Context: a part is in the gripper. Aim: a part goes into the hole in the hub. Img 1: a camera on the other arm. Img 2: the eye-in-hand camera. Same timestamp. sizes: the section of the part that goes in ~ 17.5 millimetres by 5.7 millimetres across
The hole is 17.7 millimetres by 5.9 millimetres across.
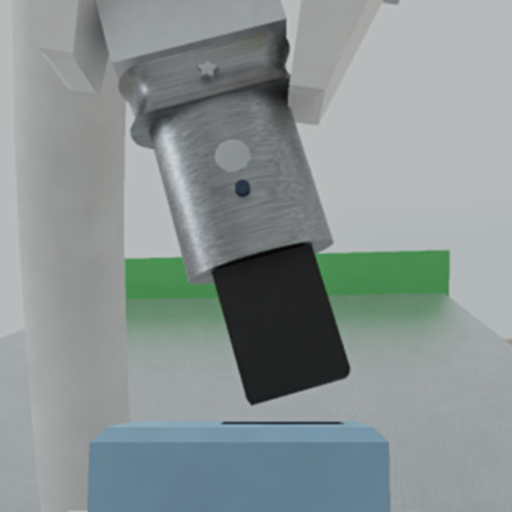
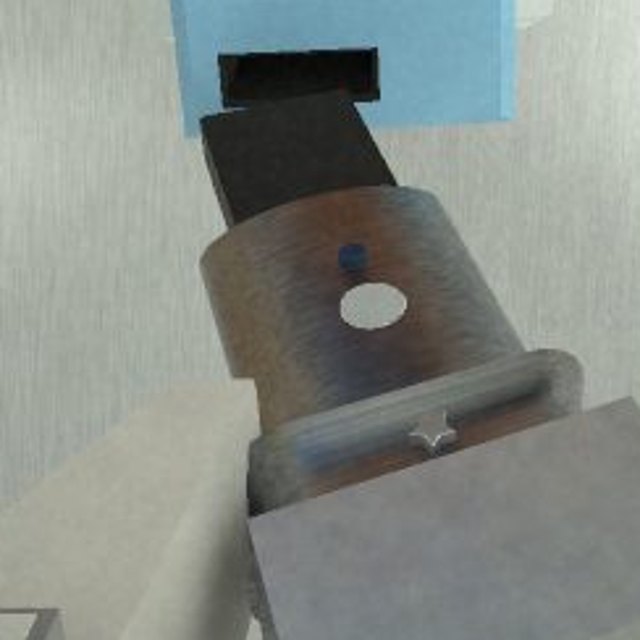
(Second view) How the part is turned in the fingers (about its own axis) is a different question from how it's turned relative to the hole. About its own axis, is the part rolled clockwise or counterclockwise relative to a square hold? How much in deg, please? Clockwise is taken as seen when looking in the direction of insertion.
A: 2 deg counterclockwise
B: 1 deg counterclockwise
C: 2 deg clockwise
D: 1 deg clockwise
C
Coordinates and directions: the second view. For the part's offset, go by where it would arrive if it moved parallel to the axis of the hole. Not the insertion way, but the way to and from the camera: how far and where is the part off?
3.5 mm too far from the camera
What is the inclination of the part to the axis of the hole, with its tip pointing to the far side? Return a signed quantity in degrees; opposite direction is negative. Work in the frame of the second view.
-3
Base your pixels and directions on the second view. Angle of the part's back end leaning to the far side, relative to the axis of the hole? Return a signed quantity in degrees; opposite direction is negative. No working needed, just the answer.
+3
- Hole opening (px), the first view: (282, 423)
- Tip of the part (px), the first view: (299, 390)
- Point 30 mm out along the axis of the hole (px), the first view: (281, 237)
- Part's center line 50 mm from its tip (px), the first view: (221, 124)
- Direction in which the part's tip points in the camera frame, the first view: [0.28, 0.94, -0.21]
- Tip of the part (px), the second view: (275, 121)
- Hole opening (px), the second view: (300, 78)
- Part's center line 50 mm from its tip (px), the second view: (406, 423)
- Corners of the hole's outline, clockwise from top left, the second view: (224, 59), (372, 53), (373, 96), (228, 103)
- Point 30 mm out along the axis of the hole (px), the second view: (287, 208)
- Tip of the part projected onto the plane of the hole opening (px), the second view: (277, 101)
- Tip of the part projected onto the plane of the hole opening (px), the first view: (299, 422)
